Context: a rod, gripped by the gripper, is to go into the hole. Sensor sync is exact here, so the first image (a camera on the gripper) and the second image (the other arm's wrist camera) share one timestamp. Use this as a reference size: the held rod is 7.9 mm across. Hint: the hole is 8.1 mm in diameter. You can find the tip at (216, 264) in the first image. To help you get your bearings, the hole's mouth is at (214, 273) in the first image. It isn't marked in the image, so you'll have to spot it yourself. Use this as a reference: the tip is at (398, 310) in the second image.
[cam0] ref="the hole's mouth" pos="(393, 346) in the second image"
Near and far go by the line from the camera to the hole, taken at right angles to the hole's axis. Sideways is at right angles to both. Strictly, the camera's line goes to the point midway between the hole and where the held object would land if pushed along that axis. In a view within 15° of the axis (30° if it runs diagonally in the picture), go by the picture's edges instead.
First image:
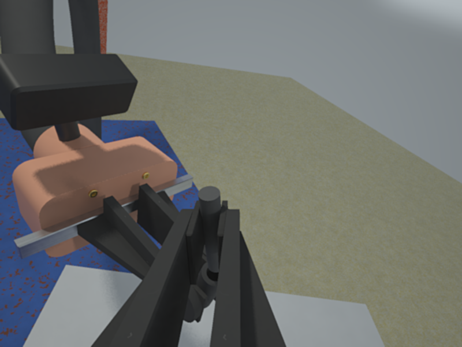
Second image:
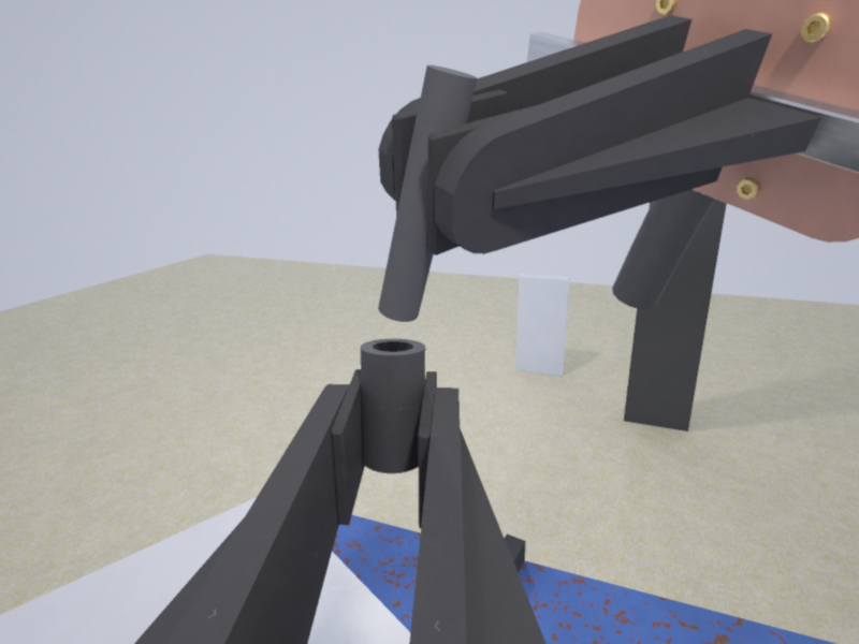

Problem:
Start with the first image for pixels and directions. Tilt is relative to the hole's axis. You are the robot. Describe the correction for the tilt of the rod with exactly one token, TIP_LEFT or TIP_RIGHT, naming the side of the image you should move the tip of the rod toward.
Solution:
TIP_LEFT
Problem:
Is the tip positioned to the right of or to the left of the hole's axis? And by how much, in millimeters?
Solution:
left, 1.3 mm
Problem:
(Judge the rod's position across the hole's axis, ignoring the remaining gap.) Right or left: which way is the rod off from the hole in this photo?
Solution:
It's off to the left.
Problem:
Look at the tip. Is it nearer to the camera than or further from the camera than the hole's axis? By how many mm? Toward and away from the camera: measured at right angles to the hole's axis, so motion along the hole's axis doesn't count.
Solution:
nearer, 0.8 mm
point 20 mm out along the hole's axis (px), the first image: (229, 249)
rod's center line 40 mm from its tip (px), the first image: (209, 198)
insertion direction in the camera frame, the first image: [-0.34, 0.71, 0.61]
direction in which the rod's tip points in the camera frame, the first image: [0.03, 0.79, 0.61]
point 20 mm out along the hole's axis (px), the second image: (393, 244)
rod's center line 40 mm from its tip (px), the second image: (447, 90)
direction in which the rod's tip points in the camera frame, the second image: [-0.22, 0.84, 0.50]
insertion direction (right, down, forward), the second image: [-0.01, 0.98, 0.21]
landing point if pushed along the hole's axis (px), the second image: (398, 347)
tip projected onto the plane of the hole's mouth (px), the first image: (211, 272)
